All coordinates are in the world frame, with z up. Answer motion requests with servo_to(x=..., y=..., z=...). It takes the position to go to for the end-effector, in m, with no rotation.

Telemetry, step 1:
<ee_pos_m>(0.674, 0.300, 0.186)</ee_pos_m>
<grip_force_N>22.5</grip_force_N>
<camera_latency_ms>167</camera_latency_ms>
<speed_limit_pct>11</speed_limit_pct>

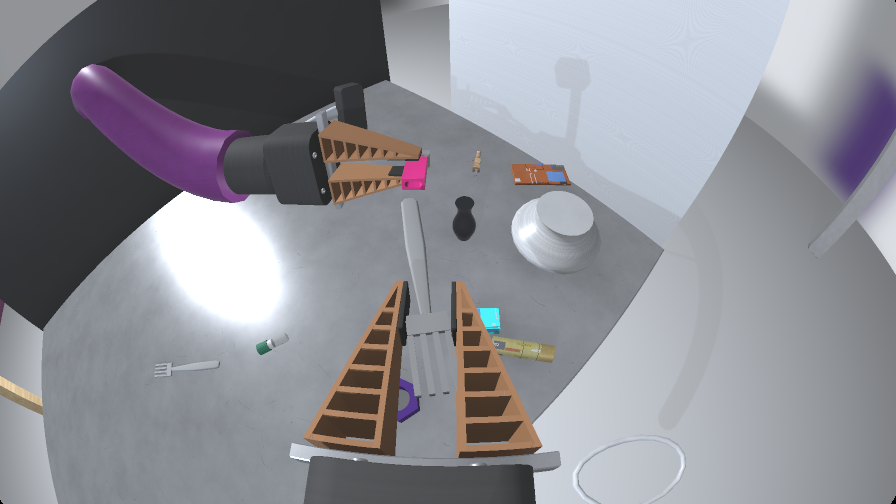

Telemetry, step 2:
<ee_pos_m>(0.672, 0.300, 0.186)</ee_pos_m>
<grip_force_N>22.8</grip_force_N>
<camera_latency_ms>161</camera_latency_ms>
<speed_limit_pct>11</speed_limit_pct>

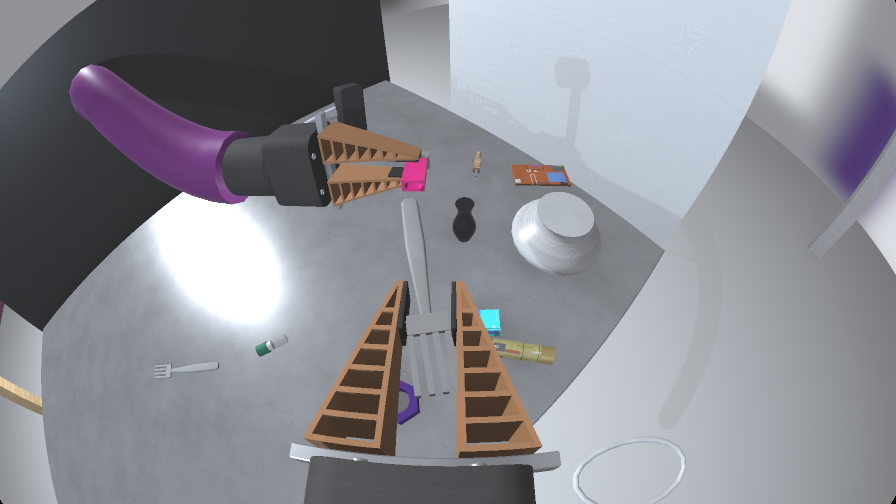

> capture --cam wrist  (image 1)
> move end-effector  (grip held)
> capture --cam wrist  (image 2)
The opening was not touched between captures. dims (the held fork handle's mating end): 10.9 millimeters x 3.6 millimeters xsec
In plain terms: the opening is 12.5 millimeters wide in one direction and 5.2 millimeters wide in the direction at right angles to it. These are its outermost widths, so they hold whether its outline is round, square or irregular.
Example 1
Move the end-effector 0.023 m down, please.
servo_to(x=0.672, y=0.300, z=0.163)

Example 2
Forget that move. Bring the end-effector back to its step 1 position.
servo_to(x=0.674, y=0.300, z=0.186)

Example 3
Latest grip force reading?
22.8 N
